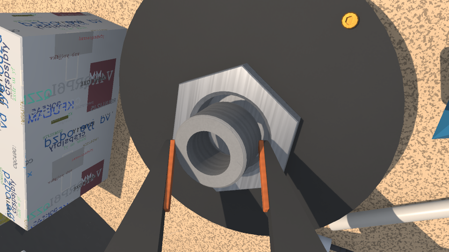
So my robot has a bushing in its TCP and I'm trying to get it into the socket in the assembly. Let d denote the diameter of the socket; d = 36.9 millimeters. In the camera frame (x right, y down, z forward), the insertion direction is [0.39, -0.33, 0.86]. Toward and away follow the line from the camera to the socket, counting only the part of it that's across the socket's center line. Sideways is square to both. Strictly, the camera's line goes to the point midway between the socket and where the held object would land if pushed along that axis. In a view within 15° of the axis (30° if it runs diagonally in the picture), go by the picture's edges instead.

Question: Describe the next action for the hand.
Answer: It's lined up and straight, so push it straight in.
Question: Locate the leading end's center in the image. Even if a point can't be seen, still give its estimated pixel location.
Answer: [227, 135]
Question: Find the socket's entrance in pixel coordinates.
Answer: [227, 134]
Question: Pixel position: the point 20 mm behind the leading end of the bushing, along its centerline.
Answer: [208, 153]
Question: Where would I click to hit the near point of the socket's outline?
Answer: [254, 109]
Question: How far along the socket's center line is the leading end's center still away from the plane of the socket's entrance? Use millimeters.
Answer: 0.2 mm
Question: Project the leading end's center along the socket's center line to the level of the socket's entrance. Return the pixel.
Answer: [227, 135]
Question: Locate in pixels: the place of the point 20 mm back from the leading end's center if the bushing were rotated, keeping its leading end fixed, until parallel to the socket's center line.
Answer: [208, 153]
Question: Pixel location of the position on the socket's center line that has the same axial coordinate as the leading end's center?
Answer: [227, 135]
